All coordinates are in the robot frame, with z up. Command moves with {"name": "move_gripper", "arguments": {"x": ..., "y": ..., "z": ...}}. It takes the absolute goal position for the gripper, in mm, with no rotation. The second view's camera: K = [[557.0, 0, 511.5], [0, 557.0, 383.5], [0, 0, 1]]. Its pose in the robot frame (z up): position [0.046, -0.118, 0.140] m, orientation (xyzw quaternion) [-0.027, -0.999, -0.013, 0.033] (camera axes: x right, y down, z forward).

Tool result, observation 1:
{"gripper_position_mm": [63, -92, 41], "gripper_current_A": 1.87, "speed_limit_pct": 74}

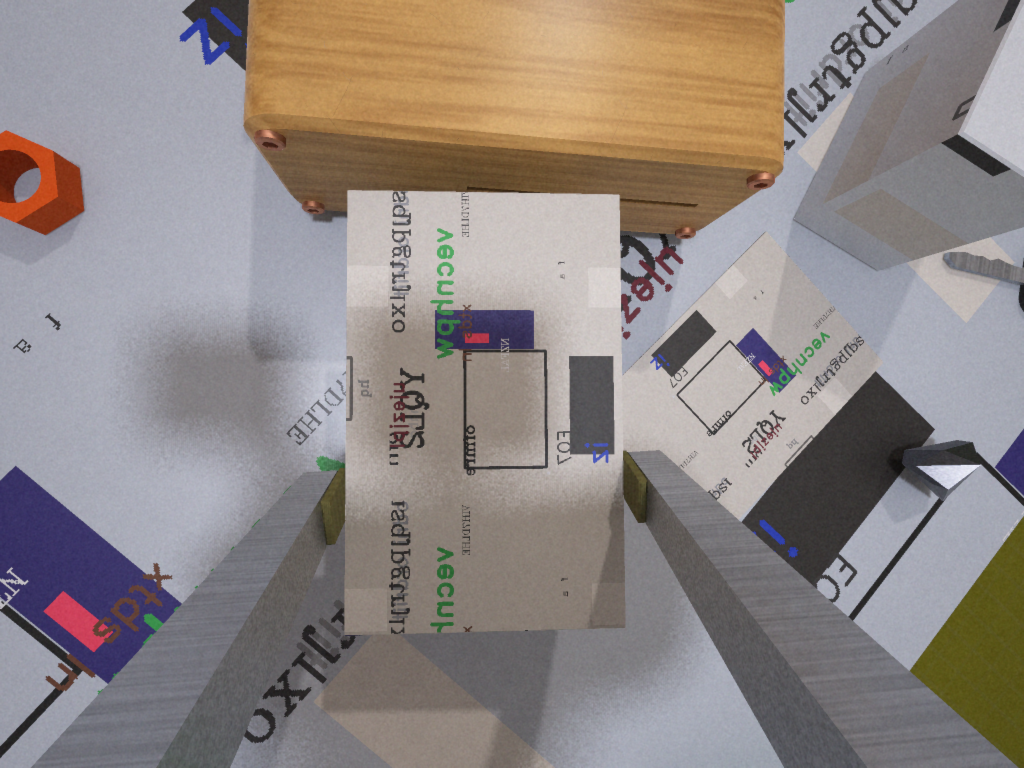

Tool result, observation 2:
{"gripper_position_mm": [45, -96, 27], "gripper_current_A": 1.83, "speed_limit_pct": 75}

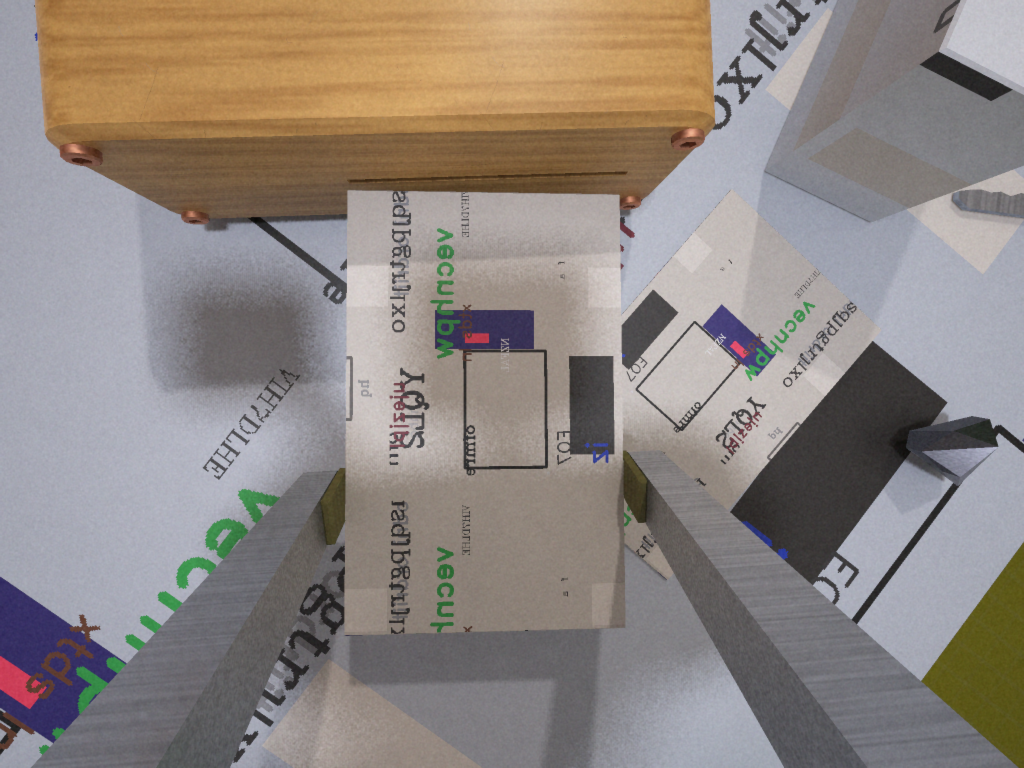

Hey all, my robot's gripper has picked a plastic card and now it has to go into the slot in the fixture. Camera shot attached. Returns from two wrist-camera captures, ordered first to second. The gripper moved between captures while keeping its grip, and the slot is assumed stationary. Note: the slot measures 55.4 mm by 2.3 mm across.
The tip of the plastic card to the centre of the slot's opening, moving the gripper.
{"name": "move_gripper", "arguments": {"x": 44, "y": -99, "z": 27}}
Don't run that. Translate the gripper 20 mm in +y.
{"name": "move_gripper", "arguments": {"x": 45, "y": -76, "z": 27}}
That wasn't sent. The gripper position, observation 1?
[63, -92, 41]
